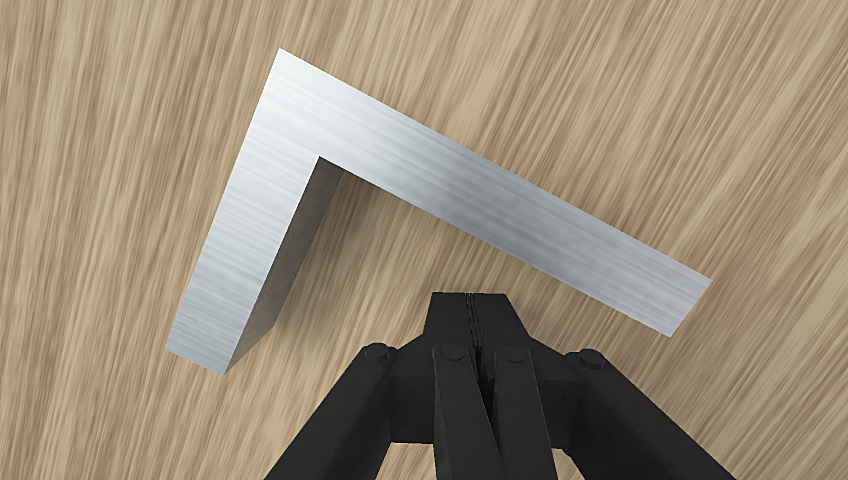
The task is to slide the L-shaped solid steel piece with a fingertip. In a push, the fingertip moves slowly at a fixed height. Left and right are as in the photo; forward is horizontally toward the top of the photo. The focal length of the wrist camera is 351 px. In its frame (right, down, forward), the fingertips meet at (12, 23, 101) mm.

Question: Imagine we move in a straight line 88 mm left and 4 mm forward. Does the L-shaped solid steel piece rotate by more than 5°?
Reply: Yes

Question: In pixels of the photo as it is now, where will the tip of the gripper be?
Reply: (167, 304)

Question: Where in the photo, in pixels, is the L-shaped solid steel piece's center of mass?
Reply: (399, 214)

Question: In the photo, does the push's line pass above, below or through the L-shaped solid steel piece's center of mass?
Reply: Below it

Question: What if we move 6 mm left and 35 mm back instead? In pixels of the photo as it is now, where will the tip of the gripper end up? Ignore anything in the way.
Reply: (444, 425)

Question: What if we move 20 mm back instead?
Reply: (465, 383)
